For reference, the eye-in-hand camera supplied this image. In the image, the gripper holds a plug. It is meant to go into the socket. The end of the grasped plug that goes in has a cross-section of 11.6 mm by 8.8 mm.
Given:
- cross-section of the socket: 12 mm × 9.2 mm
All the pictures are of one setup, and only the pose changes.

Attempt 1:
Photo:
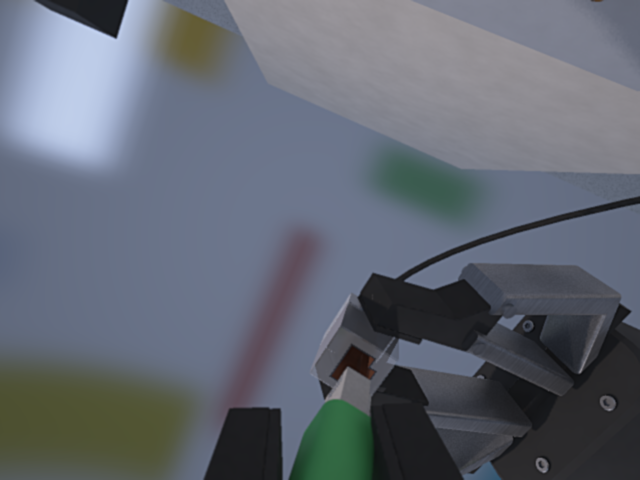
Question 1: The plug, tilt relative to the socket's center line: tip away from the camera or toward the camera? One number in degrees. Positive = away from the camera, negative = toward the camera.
0

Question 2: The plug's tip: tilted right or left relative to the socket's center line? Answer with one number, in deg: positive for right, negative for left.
0

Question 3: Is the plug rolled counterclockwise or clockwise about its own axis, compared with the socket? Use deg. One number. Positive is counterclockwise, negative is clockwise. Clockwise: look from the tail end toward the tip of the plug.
0

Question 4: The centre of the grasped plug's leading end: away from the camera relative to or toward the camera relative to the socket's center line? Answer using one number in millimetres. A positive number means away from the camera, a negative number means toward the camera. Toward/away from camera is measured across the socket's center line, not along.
-0.1

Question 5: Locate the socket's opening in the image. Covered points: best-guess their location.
(352, 367)

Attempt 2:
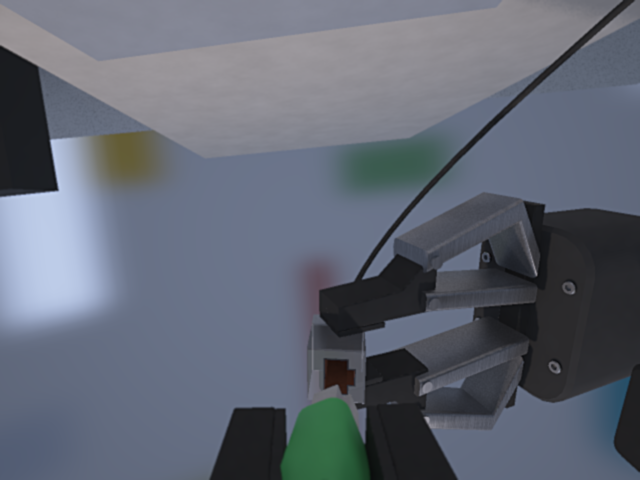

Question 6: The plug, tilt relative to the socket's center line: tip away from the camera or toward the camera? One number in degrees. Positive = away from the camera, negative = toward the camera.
18

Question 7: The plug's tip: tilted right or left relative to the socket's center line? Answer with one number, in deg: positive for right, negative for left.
1

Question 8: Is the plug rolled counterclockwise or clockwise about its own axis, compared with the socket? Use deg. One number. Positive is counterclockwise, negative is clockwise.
24

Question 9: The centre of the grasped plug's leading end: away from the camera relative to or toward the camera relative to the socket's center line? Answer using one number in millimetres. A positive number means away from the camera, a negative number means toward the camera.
-4.9

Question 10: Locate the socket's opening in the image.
(335, 376)

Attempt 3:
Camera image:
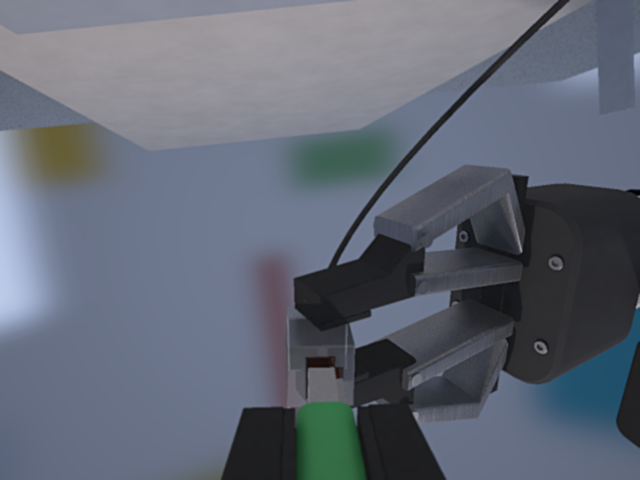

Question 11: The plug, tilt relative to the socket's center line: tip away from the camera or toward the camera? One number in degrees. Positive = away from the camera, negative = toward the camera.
0

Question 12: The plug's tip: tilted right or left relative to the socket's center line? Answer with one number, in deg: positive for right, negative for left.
0

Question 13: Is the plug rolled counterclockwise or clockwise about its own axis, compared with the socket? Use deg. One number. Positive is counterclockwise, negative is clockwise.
0

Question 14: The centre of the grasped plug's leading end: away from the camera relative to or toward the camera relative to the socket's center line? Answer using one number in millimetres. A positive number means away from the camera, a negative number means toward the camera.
0.0

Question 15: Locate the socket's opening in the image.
(320, 377)

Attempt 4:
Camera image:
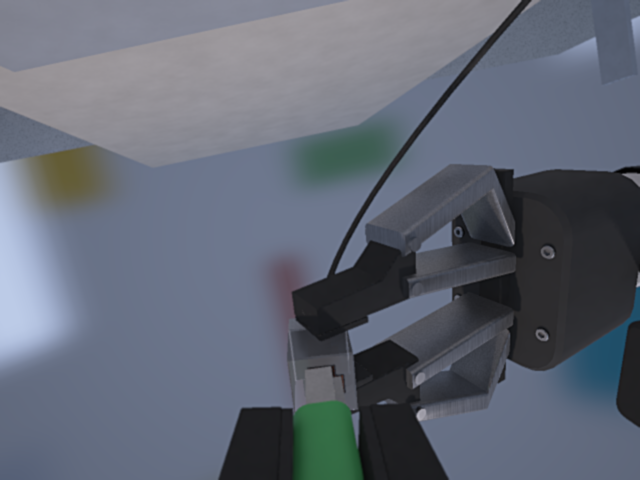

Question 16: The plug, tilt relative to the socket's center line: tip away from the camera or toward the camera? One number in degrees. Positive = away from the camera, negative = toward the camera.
0

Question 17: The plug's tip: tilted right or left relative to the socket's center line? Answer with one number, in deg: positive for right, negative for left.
0

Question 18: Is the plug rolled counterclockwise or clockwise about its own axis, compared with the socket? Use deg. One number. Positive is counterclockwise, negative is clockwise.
2

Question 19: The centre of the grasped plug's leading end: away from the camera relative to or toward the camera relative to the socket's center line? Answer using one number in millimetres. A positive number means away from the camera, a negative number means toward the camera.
-5.5

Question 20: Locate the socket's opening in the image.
(323, 385)

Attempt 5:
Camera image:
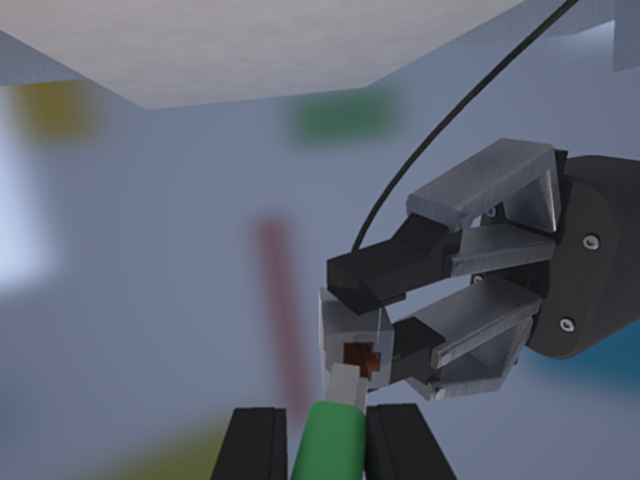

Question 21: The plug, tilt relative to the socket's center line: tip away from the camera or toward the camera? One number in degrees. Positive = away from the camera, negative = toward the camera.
3

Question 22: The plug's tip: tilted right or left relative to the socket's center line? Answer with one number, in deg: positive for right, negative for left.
13

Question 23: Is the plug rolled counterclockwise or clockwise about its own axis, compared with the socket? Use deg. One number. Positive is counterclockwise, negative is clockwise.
0

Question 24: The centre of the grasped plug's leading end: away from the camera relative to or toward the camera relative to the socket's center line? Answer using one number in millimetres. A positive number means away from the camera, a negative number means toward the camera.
1.7

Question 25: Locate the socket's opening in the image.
(357, 362)

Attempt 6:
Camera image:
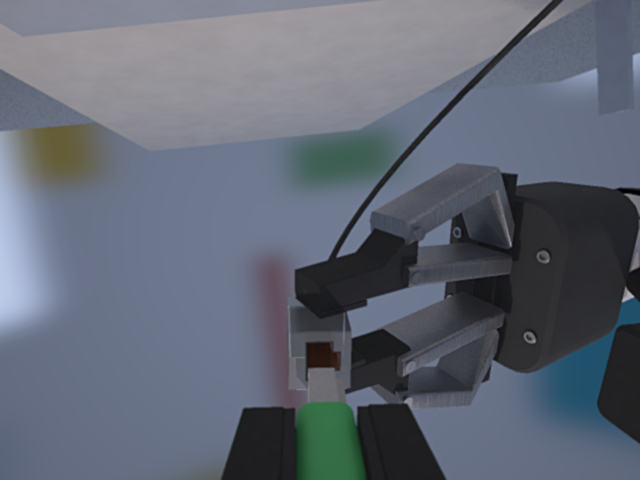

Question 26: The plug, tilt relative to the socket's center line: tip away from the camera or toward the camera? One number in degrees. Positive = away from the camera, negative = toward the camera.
0

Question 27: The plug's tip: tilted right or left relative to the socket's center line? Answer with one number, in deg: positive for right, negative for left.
0

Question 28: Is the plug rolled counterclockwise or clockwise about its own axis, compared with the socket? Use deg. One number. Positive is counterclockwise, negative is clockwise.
0

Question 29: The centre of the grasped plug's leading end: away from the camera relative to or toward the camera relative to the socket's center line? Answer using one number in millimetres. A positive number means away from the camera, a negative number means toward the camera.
-0.1

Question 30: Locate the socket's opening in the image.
(319, 361)

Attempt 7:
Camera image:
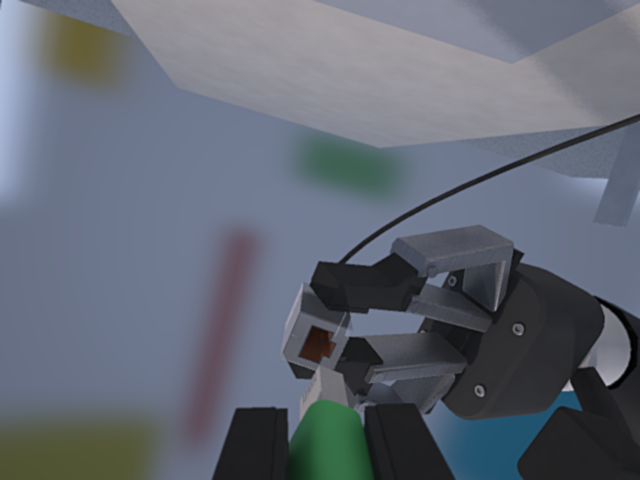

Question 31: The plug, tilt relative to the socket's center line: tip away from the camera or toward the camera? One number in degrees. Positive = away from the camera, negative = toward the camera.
1

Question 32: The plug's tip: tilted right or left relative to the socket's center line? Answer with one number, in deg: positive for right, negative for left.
-3

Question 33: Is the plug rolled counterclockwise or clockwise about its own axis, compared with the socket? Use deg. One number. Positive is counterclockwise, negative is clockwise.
-4

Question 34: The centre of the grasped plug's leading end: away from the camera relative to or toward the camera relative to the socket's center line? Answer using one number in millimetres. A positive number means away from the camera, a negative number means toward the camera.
-4.5

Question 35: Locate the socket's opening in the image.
(315, 344)

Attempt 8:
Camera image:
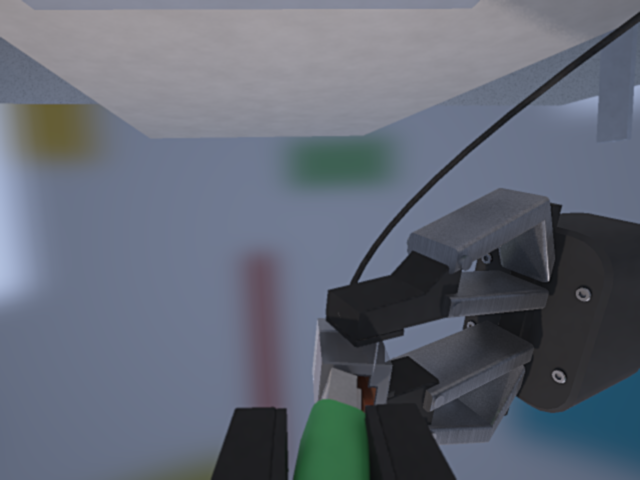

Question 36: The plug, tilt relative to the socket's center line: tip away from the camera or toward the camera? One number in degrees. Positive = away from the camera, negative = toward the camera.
4

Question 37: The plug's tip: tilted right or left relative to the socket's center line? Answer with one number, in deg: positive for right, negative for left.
8

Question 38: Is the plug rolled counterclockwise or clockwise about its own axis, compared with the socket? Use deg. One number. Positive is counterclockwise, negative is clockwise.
-12

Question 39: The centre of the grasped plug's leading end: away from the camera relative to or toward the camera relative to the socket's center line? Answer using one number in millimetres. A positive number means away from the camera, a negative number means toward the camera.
-3.0

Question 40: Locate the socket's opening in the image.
(353, 395)
